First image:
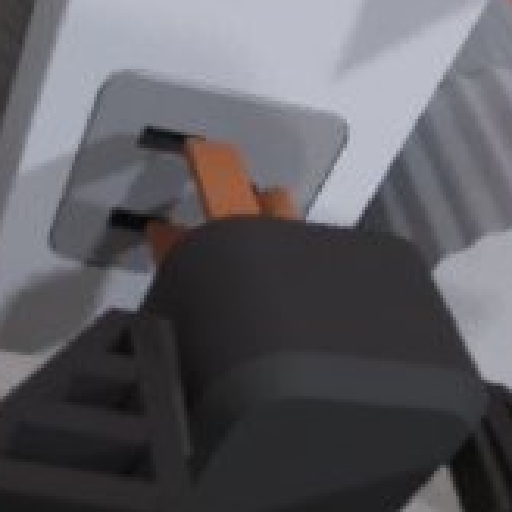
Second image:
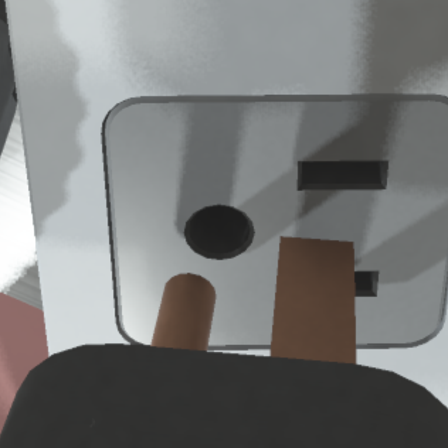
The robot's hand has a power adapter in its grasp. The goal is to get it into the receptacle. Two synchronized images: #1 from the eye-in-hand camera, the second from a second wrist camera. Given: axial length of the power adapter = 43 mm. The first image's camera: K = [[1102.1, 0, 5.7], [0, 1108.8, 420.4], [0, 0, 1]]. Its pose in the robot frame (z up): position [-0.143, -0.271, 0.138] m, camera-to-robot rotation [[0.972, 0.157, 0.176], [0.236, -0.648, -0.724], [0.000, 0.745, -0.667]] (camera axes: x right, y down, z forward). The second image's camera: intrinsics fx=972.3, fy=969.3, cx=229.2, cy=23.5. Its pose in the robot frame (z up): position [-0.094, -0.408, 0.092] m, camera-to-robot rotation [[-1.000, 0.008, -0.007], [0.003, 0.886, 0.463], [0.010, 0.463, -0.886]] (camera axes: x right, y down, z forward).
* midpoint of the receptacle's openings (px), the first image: (191, 191)
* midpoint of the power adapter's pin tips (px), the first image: (226, 192)
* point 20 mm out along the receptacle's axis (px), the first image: (211, 296)
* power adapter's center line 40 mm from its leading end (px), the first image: (315, 451)
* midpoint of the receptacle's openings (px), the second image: (283, 232)
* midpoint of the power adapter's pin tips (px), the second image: (255, 295)
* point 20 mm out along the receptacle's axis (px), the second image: (299, 409)
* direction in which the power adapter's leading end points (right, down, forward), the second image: [0.10, -0.43, 0.90]
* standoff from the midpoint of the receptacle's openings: 4.2 mm
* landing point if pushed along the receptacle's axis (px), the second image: (254, 263)
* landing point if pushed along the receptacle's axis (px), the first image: (222, 172)
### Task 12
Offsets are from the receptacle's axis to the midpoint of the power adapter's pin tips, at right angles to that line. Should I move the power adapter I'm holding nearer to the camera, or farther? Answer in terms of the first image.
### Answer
I should move it farther.
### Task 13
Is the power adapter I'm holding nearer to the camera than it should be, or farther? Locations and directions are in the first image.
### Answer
It's nearer than it should be.
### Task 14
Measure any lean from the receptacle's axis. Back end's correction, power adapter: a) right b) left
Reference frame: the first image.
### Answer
b
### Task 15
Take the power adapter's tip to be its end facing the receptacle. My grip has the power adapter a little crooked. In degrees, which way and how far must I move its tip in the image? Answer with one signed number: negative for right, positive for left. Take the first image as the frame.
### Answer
-5°
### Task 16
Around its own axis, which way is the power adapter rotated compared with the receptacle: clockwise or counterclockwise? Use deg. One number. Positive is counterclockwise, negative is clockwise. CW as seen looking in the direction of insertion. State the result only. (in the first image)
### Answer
-1
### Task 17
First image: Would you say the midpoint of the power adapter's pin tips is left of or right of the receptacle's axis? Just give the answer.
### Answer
right
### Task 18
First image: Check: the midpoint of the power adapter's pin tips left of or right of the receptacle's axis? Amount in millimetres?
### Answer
right, 4.2 mm
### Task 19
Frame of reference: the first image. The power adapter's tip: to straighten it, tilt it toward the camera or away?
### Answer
Away, by 5°.
